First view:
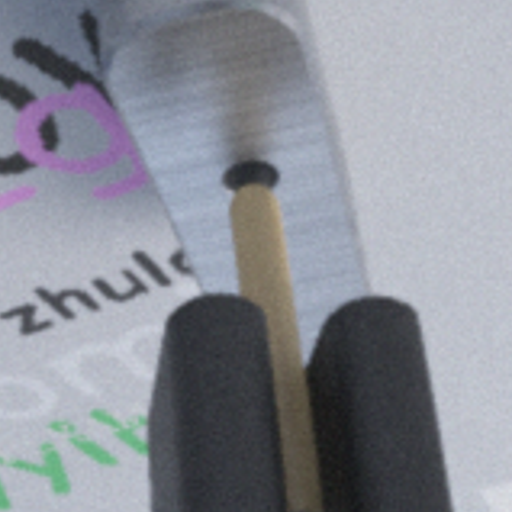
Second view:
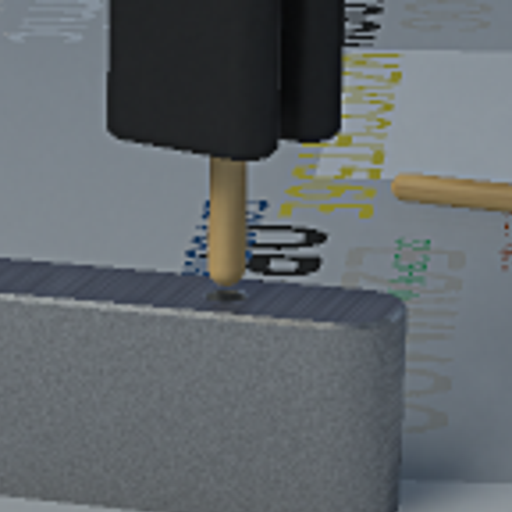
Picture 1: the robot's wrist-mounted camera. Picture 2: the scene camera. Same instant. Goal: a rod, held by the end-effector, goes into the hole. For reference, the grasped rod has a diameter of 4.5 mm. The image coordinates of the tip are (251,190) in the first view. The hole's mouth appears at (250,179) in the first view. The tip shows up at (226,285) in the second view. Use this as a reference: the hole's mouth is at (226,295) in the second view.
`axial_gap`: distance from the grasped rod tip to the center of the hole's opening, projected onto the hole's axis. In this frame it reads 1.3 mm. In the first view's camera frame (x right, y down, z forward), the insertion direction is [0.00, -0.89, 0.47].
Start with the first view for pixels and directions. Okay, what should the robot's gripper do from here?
It's lined up and straight, so push it straight in.
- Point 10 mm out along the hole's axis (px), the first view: (263,271)
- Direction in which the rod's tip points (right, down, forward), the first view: [-0.01, -0.89, 0.47]
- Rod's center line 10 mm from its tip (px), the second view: (228,201)
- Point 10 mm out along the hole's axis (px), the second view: (228,212)
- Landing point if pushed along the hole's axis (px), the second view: (226,295)
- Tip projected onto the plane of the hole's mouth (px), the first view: (249,179)
